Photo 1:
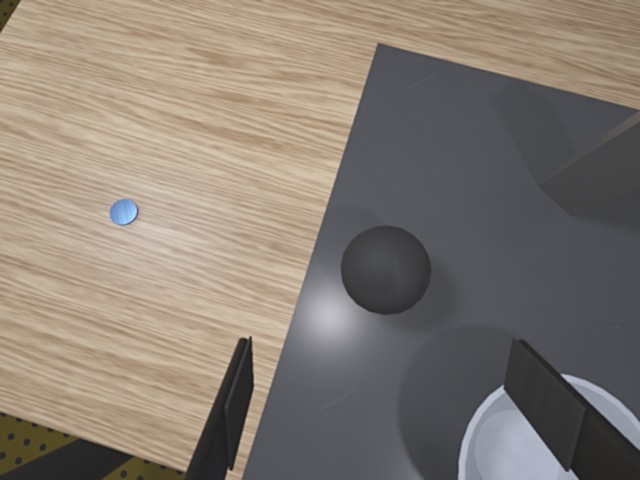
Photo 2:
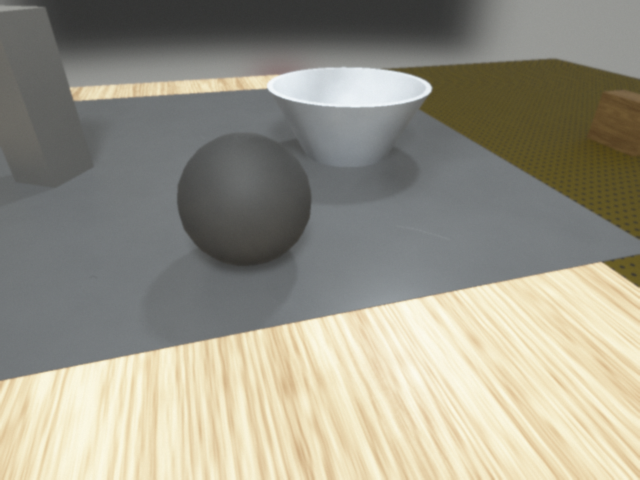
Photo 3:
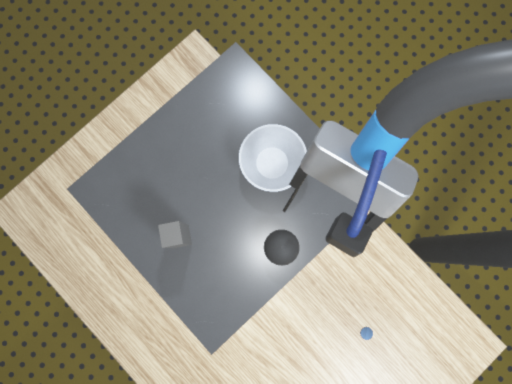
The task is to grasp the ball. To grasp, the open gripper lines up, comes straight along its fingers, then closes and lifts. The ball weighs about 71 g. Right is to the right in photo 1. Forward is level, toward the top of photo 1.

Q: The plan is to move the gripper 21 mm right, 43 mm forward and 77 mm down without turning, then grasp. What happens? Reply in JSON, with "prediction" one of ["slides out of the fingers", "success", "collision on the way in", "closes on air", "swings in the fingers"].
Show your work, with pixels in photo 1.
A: Open fingertips: [311, 278] and [466, 279]
Their height above the table: 51 mm
Way in: clear.
The fingers overlap it by 8 mm from their tips.
They meet a corner or a slope.
That's too steep for friction to hold.
Answer: {"prediction": "slides out of the fingers"}

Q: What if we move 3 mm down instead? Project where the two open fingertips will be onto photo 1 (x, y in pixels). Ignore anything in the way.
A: [254, 361] and [503, 363]

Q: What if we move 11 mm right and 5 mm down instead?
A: [283, 360] and [528, 362]

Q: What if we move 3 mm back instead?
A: [253, 369] and [508, 371]

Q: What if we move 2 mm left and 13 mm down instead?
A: [254, 359] and [485, 360]

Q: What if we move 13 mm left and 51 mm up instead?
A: [160, 383] and [568, 385]

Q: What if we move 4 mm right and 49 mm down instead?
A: [278, 352] and [465, 354]

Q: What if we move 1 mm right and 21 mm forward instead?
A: [258, 304] and [502, 306]
